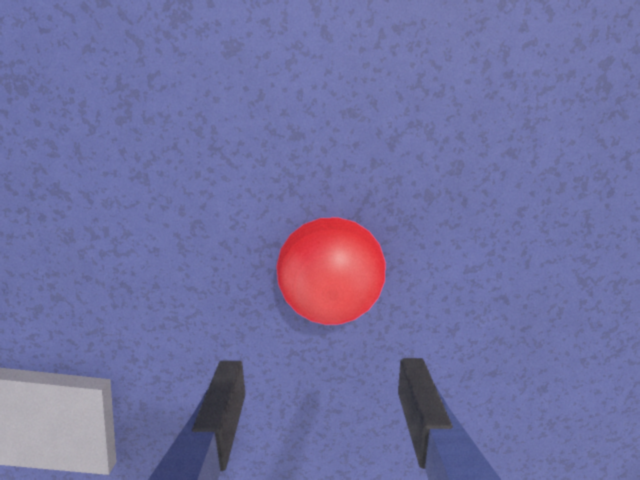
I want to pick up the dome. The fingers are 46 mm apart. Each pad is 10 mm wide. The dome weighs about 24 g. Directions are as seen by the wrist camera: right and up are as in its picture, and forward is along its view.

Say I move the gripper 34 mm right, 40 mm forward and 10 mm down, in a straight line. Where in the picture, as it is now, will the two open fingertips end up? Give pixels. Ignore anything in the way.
(347, 364) and (459, 363)

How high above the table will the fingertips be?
40 mm

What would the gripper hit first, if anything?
Nothing

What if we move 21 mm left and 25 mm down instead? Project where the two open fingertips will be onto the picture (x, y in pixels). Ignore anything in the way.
(172, 462) and (326, 460)

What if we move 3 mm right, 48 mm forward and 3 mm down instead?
(274, 342) and (380, 341)

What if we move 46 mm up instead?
(244, 225) and (398, 223)

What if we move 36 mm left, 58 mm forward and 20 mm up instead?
(194, 285) and (293, 284)
